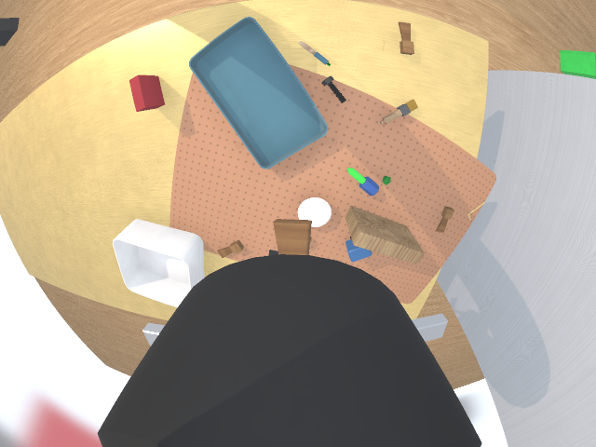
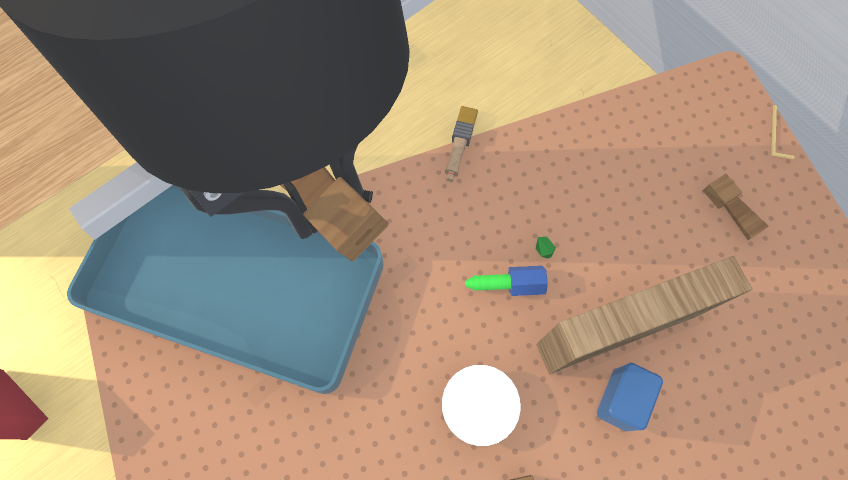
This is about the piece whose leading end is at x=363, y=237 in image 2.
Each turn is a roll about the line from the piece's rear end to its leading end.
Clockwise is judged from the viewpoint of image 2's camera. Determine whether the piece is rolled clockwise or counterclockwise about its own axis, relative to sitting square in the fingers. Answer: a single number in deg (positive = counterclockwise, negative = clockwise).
14

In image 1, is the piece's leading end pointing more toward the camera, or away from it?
away

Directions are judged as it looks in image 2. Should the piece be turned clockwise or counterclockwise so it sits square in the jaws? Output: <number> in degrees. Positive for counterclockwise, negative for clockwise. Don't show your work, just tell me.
-14

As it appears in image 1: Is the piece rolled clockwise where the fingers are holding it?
yes
